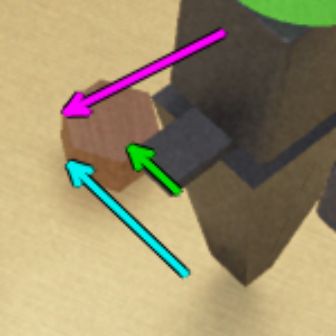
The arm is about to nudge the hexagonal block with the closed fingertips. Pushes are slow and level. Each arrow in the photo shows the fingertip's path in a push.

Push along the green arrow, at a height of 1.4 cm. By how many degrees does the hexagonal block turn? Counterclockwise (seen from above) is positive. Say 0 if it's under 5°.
0
